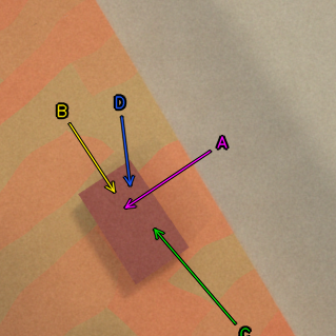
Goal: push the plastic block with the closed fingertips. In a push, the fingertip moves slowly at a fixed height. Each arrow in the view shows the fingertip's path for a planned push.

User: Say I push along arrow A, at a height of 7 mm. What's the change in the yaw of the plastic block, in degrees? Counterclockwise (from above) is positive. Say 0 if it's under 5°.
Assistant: 22
